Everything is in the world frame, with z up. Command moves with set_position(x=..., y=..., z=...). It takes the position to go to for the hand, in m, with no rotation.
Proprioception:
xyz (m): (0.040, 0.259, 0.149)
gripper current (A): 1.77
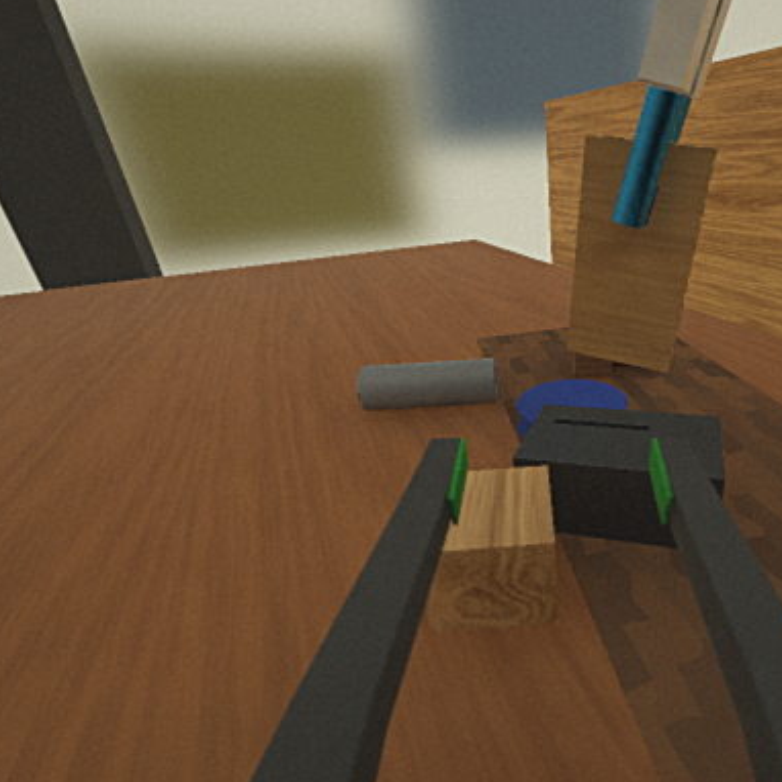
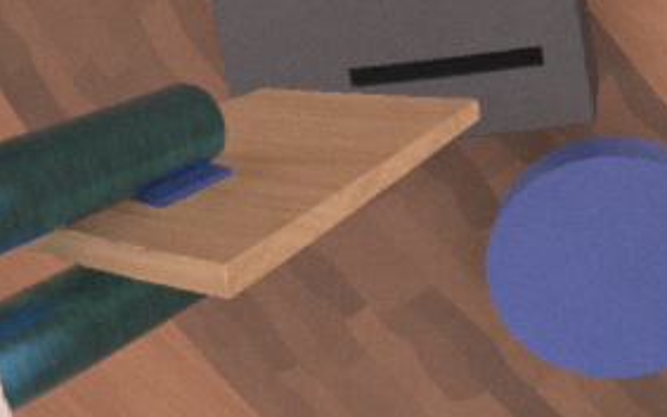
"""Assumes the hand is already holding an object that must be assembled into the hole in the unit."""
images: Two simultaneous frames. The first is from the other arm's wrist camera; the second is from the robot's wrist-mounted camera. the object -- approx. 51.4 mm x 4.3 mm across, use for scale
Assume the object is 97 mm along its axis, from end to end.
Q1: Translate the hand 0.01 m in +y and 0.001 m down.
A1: set_position(x=0.040, y=0.269, z=0.148)

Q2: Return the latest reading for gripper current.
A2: 1.77 A
